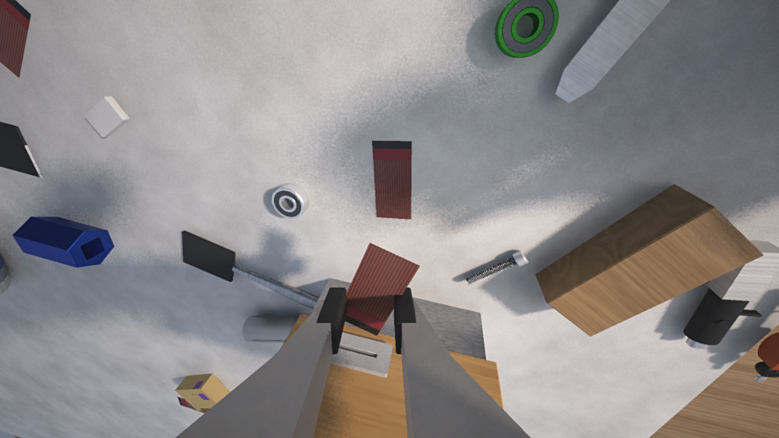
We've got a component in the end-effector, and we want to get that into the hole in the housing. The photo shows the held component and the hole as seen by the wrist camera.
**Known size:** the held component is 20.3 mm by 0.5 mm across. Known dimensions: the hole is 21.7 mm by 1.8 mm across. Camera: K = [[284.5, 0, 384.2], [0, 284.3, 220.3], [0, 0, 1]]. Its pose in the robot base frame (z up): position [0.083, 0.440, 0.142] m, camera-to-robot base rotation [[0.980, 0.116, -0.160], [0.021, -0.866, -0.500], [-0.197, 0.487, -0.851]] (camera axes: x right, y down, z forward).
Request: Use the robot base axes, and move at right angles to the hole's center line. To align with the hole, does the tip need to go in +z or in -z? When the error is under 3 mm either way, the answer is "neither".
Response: neither
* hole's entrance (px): (353, 349)
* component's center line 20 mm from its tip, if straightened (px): (359, 293)
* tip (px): (356, 326)
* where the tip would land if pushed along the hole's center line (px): (354, 345)

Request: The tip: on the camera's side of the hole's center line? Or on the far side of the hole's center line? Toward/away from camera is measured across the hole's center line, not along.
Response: far side

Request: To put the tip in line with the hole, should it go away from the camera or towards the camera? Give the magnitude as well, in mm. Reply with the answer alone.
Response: 2.4 mm towards
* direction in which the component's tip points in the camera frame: [-0.37, 0.78, 0.51]
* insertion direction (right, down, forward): [-0.11, 0.85, 0.51]

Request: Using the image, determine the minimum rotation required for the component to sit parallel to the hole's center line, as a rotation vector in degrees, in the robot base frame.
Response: [1, 0, 15]

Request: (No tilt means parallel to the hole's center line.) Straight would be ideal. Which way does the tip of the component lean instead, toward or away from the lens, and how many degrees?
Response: Away from the lens, 2°

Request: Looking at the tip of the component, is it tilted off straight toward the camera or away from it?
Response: Away

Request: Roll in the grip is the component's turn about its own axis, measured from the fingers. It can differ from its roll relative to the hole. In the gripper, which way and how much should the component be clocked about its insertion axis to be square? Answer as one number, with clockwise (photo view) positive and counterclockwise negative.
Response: -13°

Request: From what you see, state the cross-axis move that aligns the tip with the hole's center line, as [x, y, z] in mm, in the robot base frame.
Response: [0.4, 0.0, 2.4]

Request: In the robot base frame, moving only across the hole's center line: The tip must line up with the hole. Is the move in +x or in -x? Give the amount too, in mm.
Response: 0.4 mm +x
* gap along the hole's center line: 13.6 mm

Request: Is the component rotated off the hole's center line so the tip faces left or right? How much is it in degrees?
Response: 15° left

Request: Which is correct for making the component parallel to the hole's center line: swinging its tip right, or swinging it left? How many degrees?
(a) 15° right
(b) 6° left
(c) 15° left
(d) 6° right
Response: a
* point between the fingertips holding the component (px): (370, 300)
